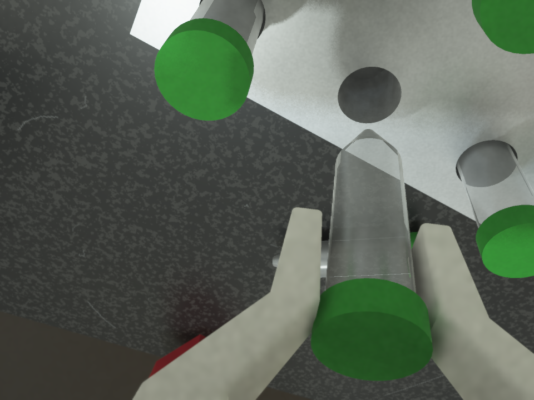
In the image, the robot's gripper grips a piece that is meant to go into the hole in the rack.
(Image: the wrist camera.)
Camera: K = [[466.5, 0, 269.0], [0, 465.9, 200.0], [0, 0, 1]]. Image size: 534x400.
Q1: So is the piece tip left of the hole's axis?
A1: Yes

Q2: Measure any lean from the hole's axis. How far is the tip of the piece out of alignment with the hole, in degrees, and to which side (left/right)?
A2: 3 degrees, right

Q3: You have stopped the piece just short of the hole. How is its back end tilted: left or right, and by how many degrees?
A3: Left, 3°

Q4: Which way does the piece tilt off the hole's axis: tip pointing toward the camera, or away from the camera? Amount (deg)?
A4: Away, 1 degree

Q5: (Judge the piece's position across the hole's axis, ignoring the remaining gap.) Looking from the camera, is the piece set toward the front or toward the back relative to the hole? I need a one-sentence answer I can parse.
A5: It is set toward the back.

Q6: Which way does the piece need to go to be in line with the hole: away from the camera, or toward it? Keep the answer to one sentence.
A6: It needs to go toward the camera.

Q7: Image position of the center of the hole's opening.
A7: [369, 96]

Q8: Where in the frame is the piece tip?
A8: [368, 135]

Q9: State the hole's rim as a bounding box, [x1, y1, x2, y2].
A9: [337, 66, 401, 123]

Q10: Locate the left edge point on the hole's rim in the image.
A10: [338, 101]

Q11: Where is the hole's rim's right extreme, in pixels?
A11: [401, 90]

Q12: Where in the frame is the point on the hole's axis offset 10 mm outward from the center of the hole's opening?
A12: [371, 116]

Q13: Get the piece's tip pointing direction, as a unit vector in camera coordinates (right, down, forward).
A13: [0.16, -0.63, 0.76]

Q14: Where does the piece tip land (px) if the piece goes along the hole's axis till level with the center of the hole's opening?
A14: [365, 112]

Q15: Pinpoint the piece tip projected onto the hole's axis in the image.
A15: [372, 118]
